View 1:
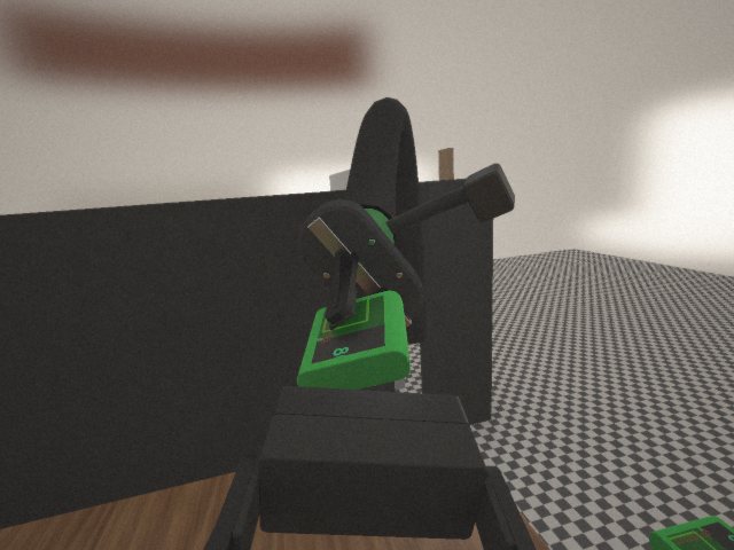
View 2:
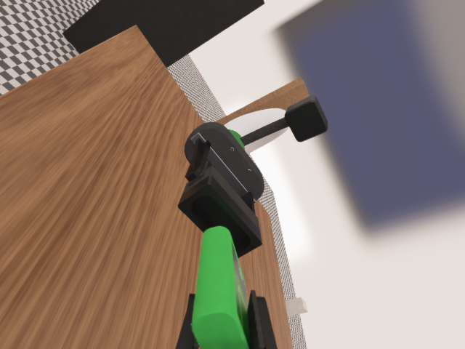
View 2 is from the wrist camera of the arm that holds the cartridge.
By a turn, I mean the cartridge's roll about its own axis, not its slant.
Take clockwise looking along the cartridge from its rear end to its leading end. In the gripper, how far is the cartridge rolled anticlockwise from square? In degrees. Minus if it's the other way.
20.6
